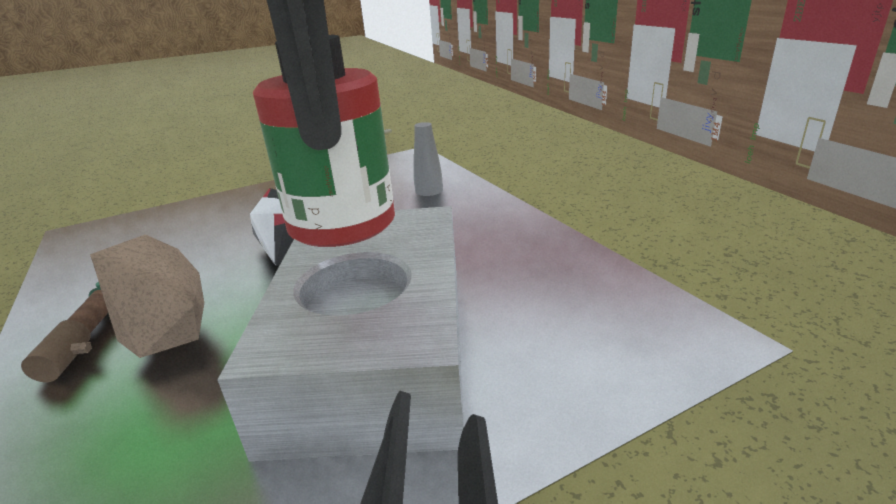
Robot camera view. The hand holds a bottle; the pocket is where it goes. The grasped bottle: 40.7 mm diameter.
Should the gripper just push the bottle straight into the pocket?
Yes. It's lined up and straight, so guide it straight in.
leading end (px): [342, 224]
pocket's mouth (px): [353, 280]
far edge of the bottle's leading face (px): [339, 206]
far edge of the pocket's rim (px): [348, 256]
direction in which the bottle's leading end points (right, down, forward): [0.07, 0.87, 0.49]
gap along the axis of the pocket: 2.5 cm
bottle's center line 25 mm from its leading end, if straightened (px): [330, 161]
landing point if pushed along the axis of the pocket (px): [353, 280]
